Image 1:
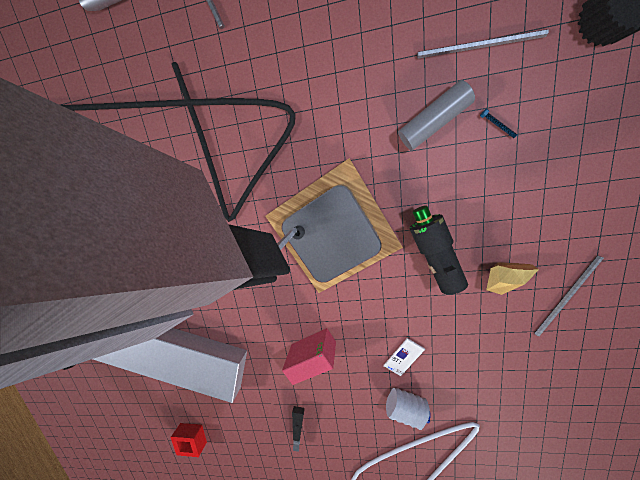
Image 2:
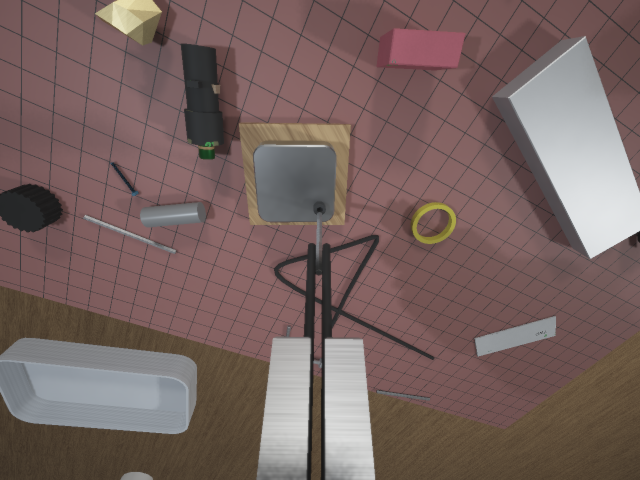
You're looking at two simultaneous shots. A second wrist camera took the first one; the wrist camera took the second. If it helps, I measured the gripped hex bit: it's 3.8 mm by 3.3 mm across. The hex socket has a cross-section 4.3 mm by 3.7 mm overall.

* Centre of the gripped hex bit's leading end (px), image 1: (294, 230)
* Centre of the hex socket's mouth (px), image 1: (297, 233)
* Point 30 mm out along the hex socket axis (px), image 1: (285, 246)
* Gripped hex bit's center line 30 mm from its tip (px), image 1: (284, 241)
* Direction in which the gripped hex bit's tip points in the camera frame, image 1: [0.09, -0.27, 0.96]
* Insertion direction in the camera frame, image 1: [0.13, -0.28, 0.95]
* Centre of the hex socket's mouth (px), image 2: (319, 210)
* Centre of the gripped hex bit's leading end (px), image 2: (319, 214)
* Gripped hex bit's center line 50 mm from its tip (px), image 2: (319, 250)
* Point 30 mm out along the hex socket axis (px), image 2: (321, 229)
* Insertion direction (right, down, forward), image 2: [-0.04, -0.48, 0.88]
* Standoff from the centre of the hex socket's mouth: 0.7 mm
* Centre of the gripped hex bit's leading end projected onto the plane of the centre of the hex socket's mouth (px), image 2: (319, 213)
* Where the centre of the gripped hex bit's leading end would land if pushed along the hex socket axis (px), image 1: (294, 229)
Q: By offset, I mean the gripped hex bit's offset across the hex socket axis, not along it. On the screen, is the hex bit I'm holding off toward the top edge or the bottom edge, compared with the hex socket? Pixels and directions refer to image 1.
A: top
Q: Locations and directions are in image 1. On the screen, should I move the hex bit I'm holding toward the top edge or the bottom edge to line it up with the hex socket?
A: bottom
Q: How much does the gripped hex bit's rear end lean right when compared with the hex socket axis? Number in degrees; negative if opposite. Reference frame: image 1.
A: +2.2
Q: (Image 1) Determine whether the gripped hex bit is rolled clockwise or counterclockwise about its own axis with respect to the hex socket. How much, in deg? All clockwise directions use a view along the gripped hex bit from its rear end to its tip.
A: Can't tell exactly from this view: probably between 13.0 deg clockwise and 29.0 deg counterclockwise. I'd look again from closer, or from another side.
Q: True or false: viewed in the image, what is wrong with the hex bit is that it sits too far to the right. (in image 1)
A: False
